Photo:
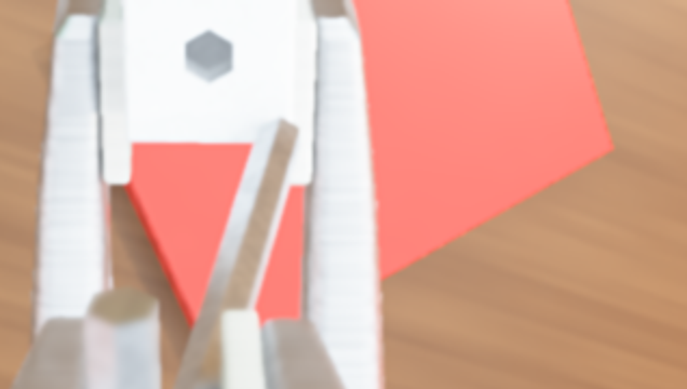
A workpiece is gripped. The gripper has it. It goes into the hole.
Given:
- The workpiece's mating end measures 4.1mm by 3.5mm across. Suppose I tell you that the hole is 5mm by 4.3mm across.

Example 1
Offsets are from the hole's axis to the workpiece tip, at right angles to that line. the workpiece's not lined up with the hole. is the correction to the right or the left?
to the left

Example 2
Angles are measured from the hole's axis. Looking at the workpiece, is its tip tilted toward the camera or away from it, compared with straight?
toward

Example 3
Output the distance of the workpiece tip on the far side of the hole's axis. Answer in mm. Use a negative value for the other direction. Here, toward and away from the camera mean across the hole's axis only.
7.3

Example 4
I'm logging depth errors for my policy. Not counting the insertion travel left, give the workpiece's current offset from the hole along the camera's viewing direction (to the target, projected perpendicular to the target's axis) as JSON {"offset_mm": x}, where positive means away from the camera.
{"offset_mm": 7.3}

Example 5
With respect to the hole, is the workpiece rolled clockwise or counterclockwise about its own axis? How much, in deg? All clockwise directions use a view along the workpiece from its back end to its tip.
clockwise, 1°

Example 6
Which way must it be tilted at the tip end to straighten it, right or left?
left

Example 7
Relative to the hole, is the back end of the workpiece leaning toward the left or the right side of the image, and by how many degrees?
Toward the left side, 12 degrees
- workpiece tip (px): [280, 135]
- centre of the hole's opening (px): [208, 56]
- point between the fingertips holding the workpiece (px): [180, 386]
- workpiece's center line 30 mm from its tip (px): [223, 321]
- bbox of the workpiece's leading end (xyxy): [260, 114, 301, 155]
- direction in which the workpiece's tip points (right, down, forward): [0.14, -0.62, 0.77]

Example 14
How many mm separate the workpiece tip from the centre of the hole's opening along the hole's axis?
Can't tell exactly from nearly end-on: roughly 0 to 11 mm. A side view would settle it.
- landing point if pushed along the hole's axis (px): [280, 133]
